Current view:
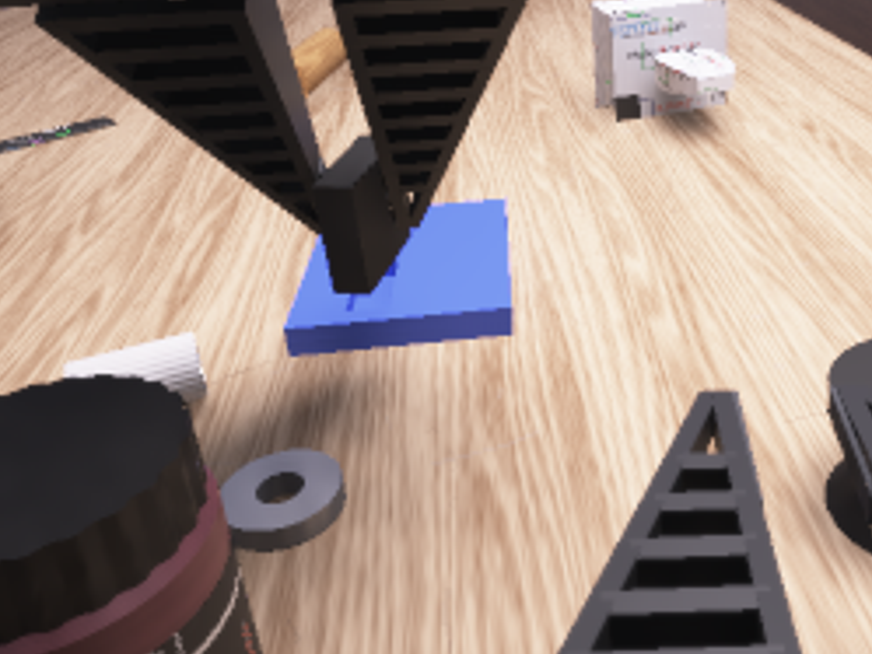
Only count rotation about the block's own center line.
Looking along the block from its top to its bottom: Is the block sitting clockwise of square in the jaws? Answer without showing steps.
Yes

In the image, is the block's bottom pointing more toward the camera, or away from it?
Away

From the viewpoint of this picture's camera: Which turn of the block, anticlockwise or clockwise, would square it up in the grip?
Anticlockwise

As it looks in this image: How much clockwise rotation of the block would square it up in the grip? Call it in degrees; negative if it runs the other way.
-18

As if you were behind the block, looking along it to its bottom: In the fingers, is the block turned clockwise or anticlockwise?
Clockwise
